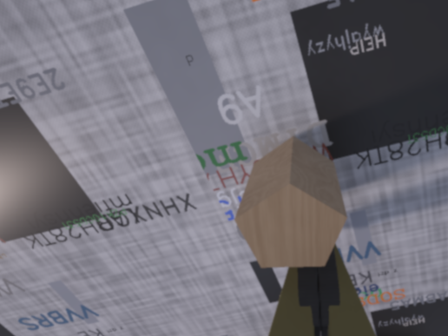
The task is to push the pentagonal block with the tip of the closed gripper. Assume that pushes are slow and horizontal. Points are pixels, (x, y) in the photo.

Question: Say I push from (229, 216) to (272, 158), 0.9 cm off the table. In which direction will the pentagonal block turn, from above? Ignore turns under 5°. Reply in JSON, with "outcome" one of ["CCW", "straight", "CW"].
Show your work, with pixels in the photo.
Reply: In the photo, it goes mostly up.
The center of mass is at (293, 198). Projected to the push's height, it's at (293, 184).
The push's line passes left of the center of mass.
Pushing up, left of the center of mass, turns it clockwise.
Answer: {"outcome": "CW"}
